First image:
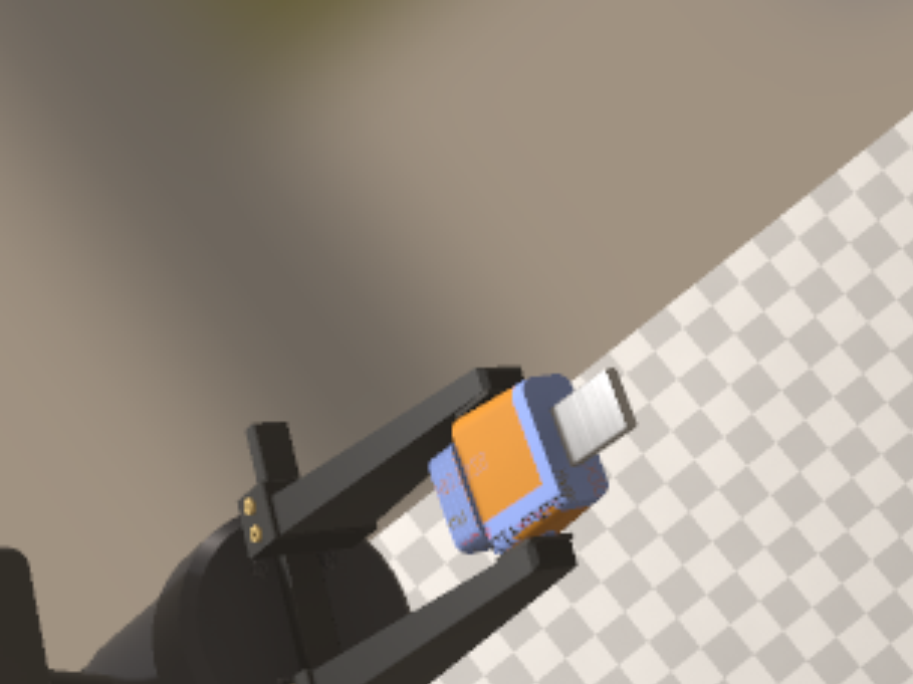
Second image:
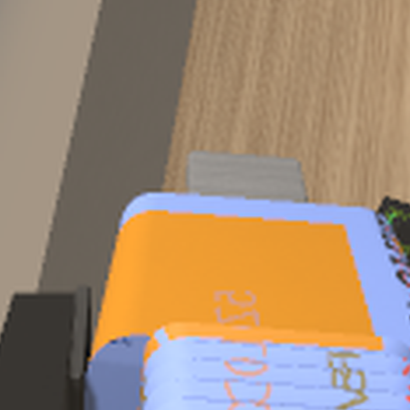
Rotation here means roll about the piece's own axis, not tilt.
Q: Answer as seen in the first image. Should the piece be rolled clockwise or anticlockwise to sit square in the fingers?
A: clockwise
